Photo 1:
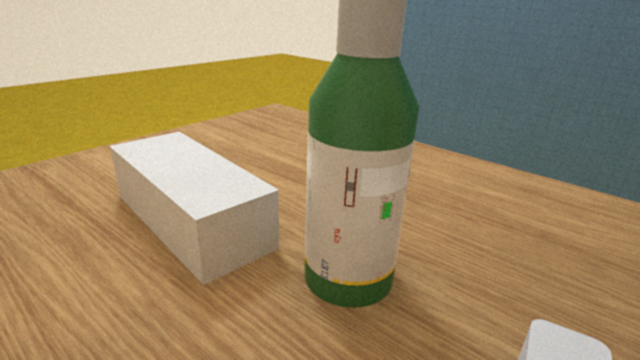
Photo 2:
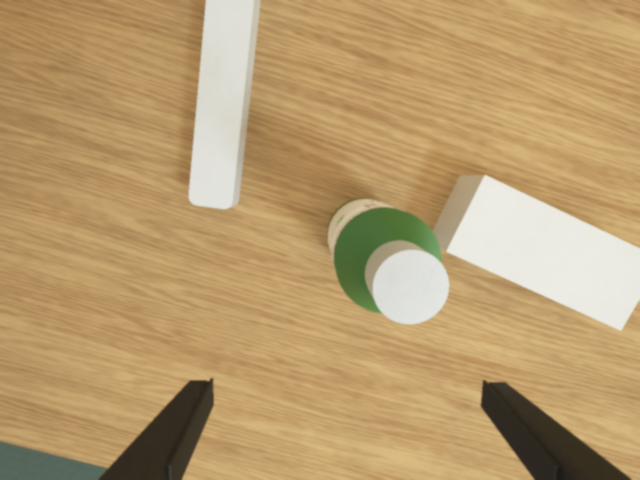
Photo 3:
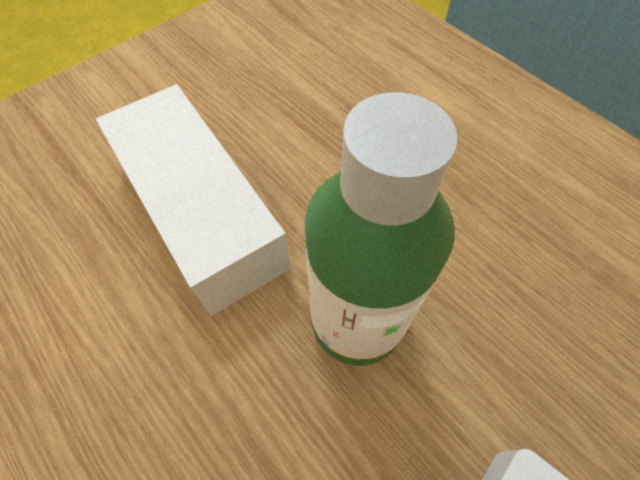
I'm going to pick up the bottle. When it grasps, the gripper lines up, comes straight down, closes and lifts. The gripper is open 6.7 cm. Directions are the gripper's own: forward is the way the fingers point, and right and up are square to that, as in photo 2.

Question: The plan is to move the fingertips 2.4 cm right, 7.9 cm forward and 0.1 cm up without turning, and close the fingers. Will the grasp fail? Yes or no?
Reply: Yes

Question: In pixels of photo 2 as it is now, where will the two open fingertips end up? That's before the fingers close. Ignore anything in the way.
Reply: (311, 295) and (460, 297)

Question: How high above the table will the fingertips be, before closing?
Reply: 11.4 cm

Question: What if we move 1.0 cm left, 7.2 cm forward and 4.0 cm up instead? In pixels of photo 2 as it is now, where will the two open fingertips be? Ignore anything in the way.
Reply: (228, 208) and (391, 210)

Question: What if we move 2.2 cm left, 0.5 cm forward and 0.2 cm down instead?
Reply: (132, 388) and (389, 389)

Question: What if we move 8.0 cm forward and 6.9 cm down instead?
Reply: (258, 436) and (399, 437)

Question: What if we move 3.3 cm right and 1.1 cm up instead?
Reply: (346, 350) and (613, 352)
